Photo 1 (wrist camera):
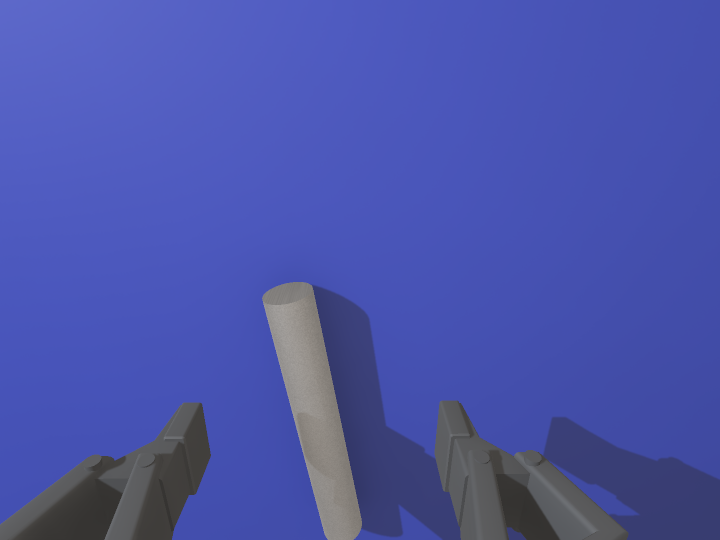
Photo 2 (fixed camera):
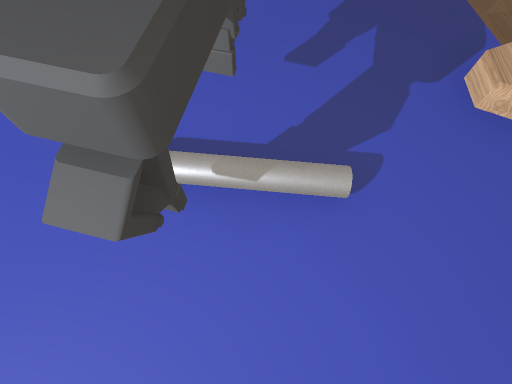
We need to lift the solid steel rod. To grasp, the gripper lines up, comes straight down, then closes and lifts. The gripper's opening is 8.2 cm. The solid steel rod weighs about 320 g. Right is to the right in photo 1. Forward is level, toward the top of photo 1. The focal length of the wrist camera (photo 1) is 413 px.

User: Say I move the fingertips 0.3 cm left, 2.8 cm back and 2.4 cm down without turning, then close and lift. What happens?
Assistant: It slips out of the fingers as they lift.

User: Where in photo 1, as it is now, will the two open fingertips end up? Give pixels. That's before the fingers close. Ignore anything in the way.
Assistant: (227, 438) and (415, 436)

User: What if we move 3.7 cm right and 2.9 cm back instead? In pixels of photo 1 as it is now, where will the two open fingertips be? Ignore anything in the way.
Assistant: (315, 486) and (526, 483)

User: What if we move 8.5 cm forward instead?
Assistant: (164, 193) and (457, 194)

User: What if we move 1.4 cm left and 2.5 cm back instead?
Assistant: (180, 481) and (396, 478)

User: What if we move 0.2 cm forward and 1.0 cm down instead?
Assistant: (214, 406) and (432, 405)
